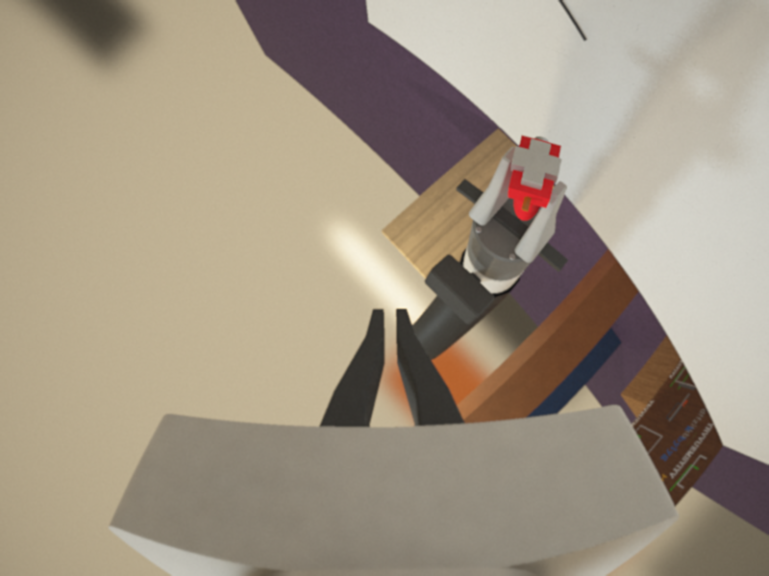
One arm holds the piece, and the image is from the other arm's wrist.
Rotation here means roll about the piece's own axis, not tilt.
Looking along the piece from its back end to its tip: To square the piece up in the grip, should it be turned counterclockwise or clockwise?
Counterclockwise

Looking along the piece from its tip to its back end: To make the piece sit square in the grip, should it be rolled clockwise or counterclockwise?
Clockwise

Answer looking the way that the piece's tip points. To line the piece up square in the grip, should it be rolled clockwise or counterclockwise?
Counterclockwise

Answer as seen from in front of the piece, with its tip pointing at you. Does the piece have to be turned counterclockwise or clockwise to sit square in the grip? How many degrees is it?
22.6 deg clockwise
